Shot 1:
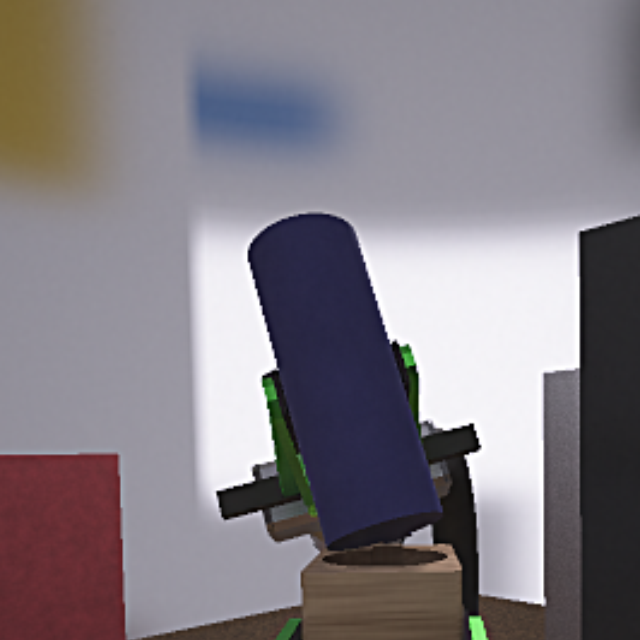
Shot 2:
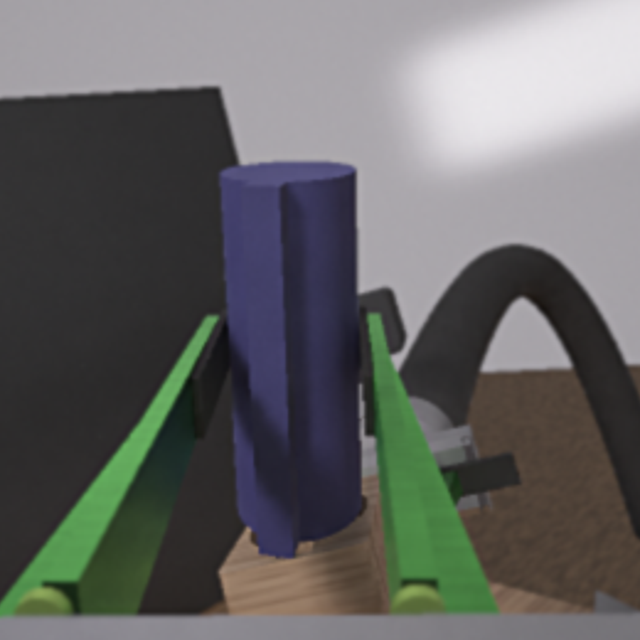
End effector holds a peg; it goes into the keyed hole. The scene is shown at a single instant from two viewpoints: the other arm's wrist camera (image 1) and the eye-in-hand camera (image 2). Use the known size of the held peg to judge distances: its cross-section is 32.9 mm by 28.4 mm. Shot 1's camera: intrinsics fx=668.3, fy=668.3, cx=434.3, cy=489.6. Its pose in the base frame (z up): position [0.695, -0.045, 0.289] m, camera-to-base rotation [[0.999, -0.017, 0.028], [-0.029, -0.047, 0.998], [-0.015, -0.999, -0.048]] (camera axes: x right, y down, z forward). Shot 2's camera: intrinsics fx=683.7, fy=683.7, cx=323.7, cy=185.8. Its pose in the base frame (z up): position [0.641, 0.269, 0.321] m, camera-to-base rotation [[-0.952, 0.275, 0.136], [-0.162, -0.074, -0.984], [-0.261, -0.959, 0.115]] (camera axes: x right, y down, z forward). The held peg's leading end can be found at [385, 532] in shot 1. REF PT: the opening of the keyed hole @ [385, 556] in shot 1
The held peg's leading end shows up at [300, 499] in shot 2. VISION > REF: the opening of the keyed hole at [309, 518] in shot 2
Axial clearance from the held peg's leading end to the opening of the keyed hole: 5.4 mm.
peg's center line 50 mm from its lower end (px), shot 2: [292, 290]

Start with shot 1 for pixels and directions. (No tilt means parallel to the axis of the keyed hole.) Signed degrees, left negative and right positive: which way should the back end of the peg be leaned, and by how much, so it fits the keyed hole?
+15°

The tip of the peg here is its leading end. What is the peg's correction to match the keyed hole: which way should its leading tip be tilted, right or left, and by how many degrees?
Left, 15 degrees

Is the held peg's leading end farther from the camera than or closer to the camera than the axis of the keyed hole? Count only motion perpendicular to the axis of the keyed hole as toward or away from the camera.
farther
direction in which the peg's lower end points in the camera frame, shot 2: [0.03, 0.98, 0.18]
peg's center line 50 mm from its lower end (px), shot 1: [329, 341]

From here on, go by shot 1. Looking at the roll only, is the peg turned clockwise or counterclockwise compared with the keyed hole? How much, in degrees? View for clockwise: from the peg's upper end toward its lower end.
clockwise, 7 degrees

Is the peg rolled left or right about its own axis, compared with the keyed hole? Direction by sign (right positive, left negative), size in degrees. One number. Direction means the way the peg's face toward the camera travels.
-7
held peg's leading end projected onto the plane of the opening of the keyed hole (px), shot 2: [306, 523]
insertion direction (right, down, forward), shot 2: [0.26, 0.96, -0.11]

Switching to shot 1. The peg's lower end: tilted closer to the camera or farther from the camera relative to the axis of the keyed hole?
closer

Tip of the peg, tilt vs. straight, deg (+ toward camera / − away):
16°
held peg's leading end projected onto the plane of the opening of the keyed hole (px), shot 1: [386, 554]

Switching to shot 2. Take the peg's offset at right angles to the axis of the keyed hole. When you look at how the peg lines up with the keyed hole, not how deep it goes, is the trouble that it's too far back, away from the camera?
No

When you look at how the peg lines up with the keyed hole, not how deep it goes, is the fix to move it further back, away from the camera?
Yes

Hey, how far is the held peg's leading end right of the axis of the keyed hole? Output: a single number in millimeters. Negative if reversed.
-0.9

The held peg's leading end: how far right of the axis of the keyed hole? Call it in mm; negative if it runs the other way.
-0.9
